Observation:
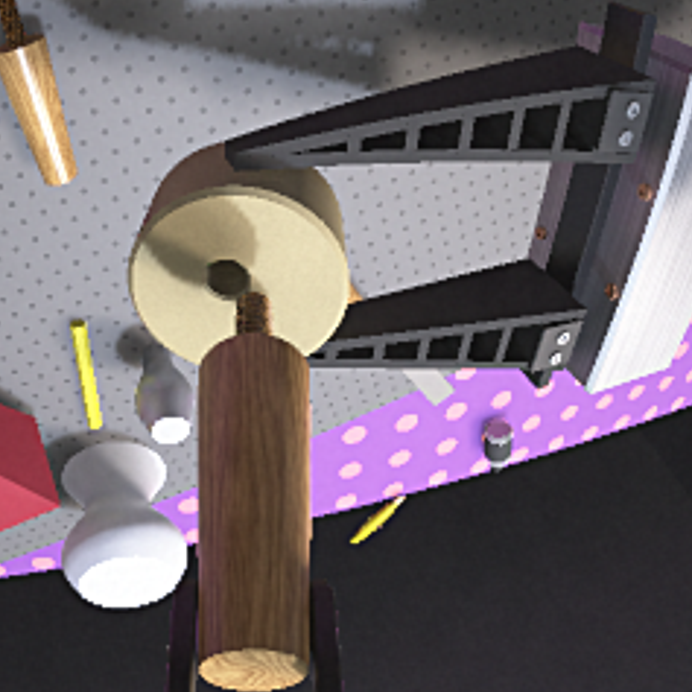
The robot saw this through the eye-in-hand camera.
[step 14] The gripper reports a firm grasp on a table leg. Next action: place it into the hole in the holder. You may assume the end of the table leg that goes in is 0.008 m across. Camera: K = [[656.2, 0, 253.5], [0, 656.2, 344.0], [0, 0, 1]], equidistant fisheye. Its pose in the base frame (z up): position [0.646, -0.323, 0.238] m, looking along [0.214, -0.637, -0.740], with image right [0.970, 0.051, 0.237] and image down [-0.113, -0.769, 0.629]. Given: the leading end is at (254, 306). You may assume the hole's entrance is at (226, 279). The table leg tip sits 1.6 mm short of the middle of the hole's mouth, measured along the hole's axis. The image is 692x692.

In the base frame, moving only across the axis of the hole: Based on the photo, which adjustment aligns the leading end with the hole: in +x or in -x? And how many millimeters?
6 mm -x

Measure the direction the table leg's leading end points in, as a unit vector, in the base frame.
[0.24, -0.02, -0.97]

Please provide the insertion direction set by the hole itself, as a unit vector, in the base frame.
[0.29, -0.02, -0.96]

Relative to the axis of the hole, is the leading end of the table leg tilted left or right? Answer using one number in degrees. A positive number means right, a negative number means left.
-3

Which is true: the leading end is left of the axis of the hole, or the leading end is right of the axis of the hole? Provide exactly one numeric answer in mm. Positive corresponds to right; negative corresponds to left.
7

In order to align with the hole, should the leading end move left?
Yes

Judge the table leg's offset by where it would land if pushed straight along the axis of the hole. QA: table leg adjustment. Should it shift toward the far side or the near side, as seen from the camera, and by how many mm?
Near side, 5 mm

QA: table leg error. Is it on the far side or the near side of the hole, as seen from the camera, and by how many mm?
Far side, 5 mm

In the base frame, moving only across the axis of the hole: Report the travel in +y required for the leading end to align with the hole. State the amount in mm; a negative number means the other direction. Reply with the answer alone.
5

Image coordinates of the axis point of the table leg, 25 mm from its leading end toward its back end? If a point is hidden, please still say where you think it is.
(254, 382)

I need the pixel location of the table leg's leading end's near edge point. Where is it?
(256, 291)

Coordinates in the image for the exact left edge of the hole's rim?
(204, 277)

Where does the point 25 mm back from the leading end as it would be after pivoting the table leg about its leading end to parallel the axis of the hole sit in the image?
(246, 382)

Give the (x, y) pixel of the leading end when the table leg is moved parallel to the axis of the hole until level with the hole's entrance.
(254, 301)
